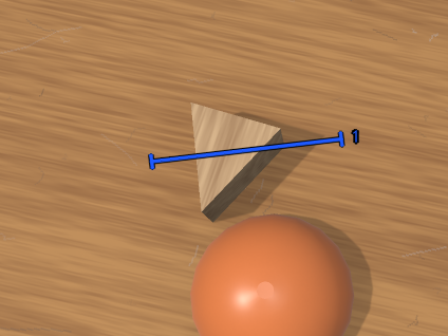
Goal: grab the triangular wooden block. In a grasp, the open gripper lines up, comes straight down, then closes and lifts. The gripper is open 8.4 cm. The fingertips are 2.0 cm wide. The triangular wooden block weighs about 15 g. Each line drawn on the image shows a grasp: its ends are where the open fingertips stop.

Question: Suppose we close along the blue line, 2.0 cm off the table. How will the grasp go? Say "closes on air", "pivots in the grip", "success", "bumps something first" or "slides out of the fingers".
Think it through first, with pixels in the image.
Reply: Open fingertips: (151, 161) and (341, 139)
Way in: clear.
The fingers overlap it by 0.7 cm from their tips.
Width at the pads: 3.6 cm
Once gripped, the pads press on it head-on.
Weight: about 15 g
Center of mass: (229, 155), 0.4 cm horizontally from the middle of where it's gripped
The pads can hold that.
Answer: success
